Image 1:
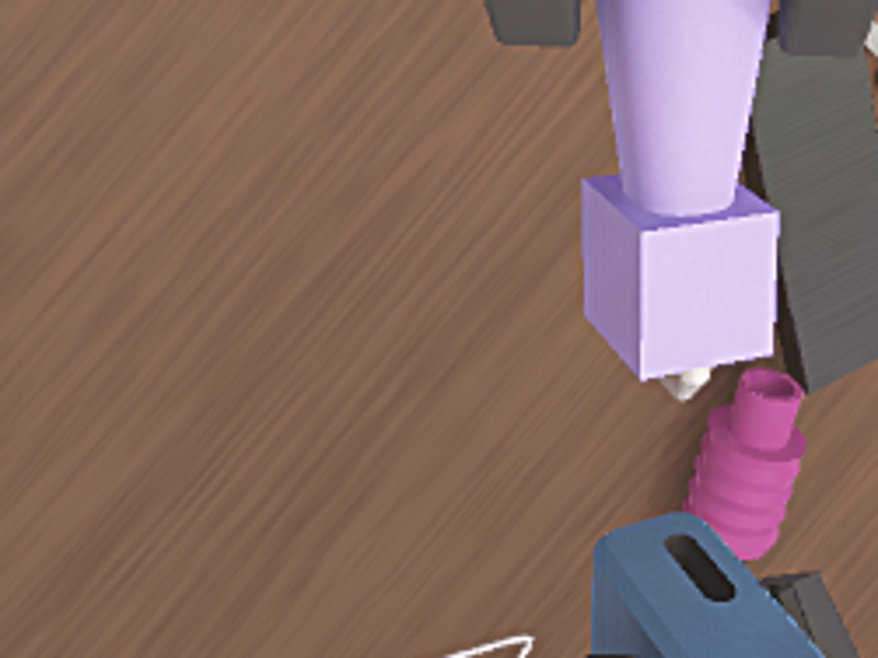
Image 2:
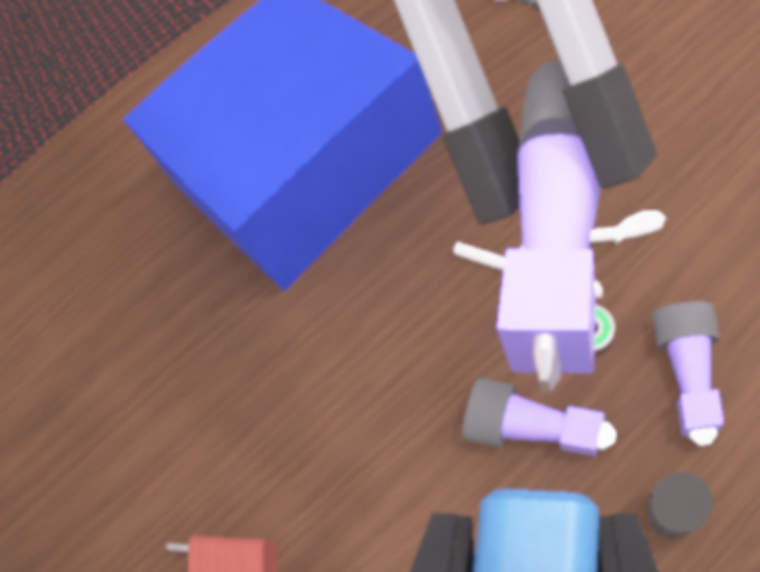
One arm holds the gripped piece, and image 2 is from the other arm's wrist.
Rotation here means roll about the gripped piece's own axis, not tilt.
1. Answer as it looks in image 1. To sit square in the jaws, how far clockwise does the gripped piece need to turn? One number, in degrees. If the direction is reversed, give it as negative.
24
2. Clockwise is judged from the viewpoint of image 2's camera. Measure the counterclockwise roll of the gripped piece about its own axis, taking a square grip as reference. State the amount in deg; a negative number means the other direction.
-24
